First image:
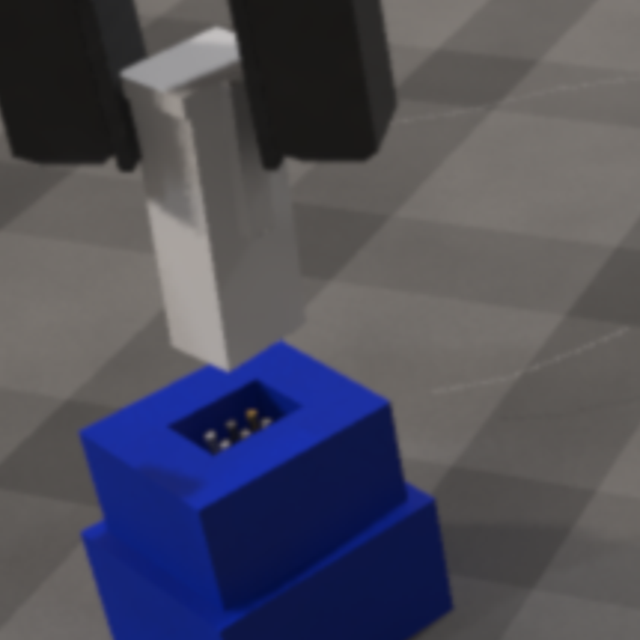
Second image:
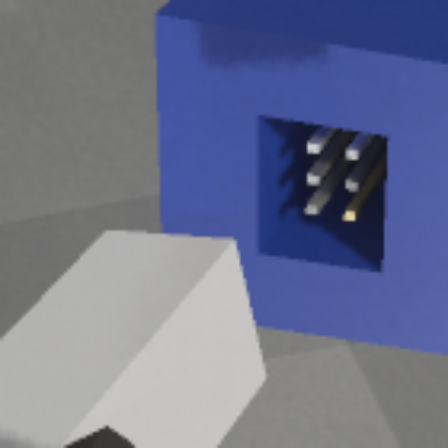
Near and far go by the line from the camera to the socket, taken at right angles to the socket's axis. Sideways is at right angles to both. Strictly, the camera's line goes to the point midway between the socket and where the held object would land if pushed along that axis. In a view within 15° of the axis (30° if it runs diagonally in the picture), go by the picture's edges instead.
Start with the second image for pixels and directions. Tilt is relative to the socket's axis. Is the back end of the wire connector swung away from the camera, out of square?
Yes
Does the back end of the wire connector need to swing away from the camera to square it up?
No
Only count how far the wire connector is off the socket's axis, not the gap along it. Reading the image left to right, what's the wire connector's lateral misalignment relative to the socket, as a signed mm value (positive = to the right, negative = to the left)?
-2.5 mm
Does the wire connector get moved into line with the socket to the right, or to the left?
right
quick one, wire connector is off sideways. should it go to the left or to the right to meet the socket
to the right
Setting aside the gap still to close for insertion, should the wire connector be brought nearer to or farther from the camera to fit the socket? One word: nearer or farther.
nearer
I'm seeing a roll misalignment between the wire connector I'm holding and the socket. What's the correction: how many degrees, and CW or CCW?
9° CW
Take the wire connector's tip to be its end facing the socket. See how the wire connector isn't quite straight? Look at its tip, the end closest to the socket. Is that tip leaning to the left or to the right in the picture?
Right
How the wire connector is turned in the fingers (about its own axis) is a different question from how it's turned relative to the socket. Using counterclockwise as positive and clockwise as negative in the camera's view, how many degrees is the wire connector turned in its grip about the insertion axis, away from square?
-31°
